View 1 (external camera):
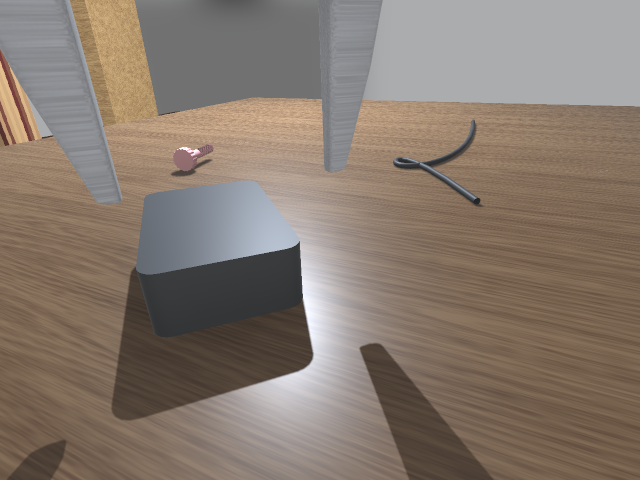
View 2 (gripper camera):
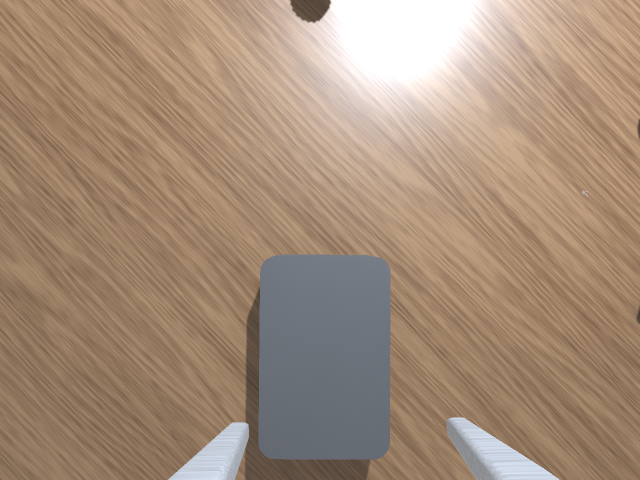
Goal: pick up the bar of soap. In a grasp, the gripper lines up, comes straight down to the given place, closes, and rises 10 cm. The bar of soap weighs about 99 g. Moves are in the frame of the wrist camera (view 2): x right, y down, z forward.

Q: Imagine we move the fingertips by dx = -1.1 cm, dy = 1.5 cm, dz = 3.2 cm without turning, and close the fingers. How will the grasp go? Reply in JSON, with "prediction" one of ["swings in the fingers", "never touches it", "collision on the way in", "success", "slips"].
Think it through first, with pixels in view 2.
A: Open fingertips: [238, 428] and [400, 425]
Their height above the table: 1.2 cm
Way in: clear.
The fingers overlap it by 1.4 cm from their tips.
Width at the pads: 5.5 cm
Once gripped, the pads press on it head-on.
Weight: about 99 g
Center of mass: [324, 349], 3.6 cm horizontally from the middle of where it's gripped
The pads can hold that.
Answer: {"prediction": "success"}

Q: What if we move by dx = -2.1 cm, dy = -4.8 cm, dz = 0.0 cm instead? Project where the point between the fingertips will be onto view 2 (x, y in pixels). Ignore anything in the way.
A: [292, 302]

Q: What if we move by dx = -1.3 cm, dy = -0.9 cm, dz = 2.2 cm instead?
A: [313, 382]
